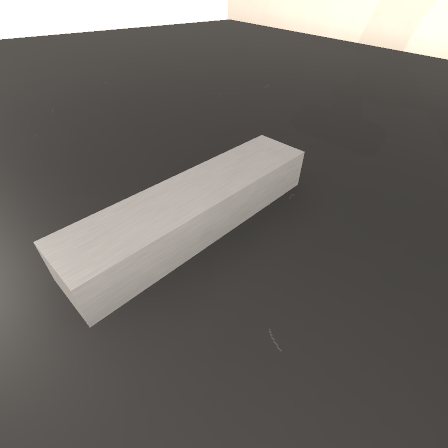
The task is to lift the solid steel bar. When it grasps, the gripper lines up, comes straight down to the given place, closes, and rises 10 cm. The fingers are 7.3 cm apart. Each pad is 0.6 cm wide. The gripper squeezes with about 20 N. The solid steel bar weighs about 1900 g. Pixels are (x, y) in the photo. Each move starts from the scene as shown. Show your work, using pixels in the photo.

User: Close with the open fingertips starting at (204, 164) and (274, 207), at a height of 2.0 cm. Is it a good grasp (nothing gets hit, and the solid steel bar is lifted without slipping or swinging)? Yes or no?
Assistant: Way in: clear.
The fingers overlap it by 1.1 cm from their tips.
Width at the pads: 4.2 cm
Once gripped, the pads press on it head-on.
Weight: about 1900 g
Center of mass: (198, 206), 3.3 cm horizontally from the middle of where it's gripped
That's more twist than the pads can resist.
Answer: No

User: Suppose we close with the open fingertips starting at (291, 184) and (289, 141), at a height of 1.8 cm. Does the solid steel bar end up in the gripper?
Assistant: Way in: clear.
The fingers overlap it by 1.2 cm from their tips.
They meet a corner or a slope.
That's too steep for friction to hold.
Answer: No.
